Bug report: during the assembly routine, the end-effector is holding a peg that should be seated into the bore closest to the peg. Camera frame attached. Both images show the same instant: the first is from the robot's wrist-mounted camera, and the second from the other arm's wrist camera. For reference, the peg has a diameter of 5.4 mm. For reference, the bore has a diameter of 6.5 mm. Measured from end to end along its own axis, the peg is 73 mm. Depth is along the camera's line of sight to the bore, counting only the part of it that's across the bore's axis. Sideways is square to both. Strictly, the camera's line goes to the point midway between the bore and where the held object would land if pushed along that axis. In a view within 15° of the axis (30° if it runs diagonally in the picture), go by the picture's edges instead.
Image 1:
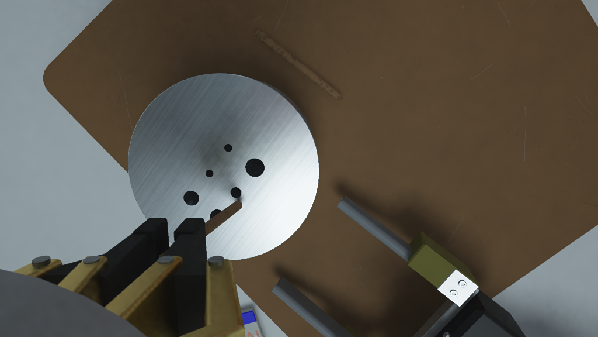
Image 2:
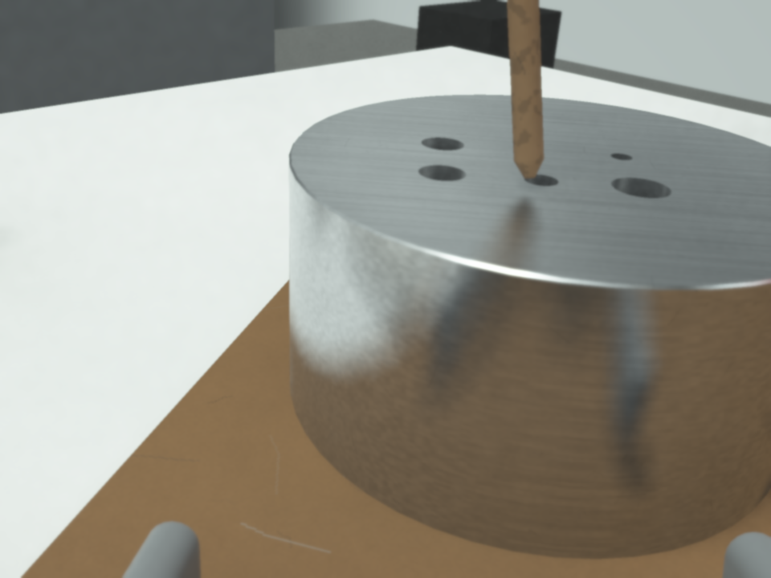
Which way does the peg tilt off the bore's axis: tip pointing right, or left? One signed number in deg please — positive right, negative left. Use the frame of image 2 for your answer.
10
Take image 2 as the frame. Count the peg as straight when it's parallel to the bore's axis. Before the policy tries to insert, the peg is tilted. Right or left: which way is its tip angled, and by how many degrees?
Right, 10 degrees
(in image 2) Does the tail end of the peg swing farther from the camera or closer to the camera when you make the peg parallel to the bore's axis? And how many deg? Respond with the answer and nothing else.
10 degrees closer
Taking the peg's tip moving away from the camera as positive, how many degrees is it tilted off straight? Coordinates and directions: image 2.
-10°
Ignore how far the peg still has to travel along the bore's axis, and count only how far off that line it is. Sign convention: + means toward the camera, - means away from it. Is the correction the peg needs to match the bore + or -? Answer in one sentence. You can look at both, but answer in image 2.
The correction is -.
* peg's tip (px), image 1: (240, 203)
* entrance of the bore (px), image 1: (235, 192)
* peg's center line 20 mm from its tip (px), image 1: (224, 214)
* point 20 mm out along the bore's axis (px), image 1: (229, 203)
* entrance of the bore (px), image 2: (541, 180)
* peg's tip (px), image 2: (529, 177)
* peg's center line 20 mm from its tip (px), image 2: (525, 63)
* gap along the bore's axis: 2.3 mm
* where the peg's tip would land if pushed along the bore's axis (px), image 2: (527, 189)
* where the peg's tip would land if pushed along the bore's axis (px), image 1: (240, 202)
